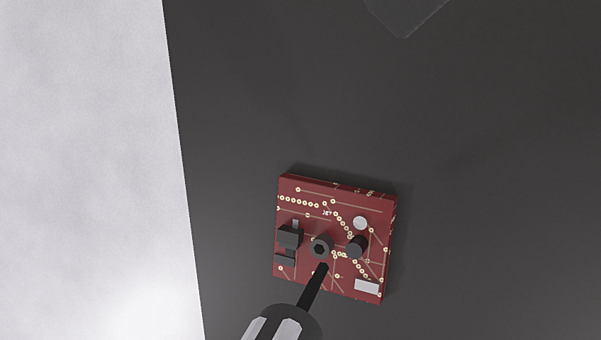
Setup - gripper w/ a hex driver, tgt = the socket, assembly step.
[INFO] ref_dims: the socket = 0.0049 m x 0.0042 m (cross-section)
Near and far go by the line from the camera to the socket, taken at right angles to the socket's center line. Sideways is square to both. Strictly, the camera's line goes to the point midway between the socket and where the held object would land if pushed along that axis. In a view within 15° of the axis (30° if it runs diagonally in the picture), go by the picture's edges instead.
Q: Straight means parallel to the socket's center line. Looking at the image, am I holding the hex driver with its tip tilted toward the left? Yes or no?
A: Yes
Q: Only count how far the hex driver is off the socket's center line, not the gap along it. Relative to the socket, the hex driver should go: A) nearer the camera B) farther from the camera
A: B
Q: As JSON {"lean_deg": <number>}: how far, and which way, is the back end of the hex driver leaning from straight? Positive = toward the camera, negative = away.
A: {"lean_deg": -4.2}
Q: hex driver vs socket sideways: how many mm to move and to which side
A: 5 mm, left
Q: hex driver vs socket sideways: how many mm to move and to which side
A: 5 mm, left
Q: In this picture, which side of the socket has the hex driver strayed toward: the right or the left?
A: It has strayed toward the right.
